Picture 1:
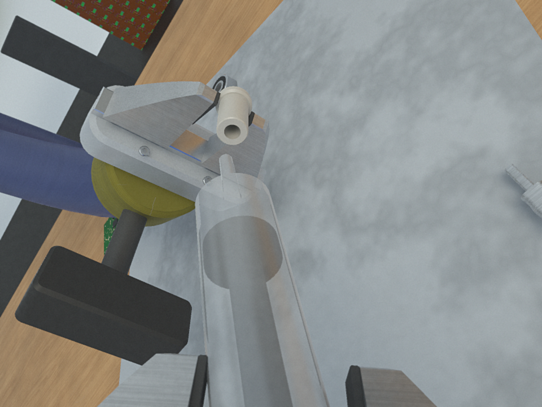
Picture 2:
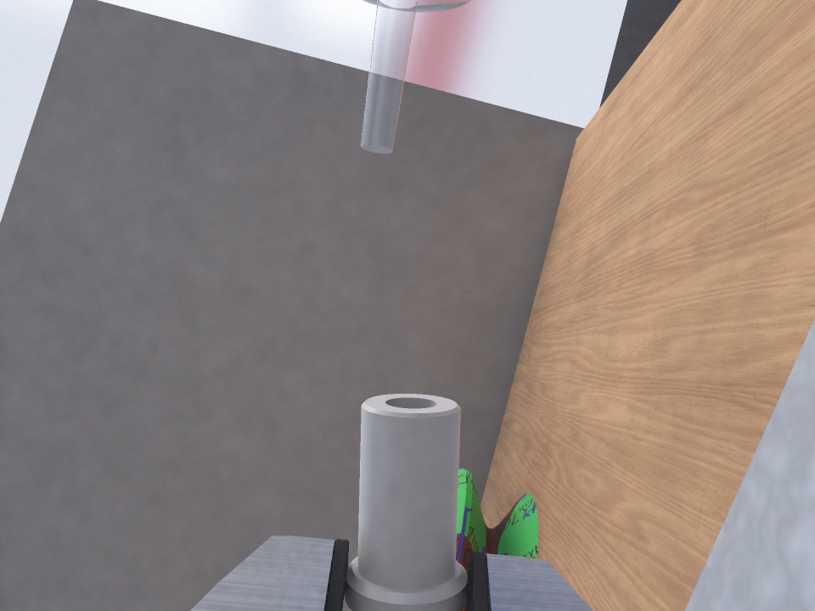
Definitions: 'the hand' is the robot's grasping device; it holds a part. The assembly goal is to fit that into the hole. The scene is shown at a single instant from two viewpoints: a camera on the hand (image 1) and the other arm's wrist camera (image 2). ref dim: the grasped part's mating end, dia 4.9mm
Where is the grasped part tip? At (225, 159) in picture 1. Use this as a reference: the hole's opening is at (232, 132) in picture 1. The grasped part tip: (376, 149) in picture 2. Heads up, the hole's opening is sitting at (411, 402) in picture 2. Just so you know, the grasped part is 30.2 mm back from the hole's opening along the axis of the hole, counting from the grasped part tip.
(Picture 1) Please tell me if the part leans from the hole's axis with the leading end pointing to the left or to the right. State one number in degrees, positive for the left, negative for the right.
8
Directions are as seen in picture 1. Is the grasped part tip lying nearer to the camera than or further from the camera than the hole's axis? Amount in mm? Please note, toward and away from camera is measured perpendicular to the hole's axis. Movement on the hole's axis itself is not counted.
7.5 mm nearer
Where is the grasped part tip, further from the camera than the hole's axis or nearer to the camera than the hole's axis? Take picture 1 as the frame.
Nearer
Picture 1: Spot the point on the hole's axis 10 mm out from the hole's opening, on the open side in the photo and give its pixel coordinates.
(231, 146)
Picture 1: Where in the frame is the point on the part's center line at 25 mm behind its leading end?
(234, 212)
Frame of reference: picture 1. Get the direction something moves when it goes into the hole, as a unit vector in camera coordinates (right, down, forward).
[-0.03, -0.61, 0.79]
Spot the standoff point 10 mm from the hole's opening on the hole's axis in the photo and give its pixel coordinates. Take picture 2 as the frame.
(413, 317)
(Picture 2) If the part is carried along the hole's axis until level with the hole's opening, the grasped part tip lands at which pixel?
(370, 392)
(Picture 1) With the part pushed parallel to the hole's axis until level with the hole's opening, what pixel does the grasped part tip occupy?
(229, 112)
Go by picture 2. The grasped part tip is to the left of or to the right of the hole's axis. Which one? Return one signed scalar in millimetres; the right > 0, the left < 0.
-4.9
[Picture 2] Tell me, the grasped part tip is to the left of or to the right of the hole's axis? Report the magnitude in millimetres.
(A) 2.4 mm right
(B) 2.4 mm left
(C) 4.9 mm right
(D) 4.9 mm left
D
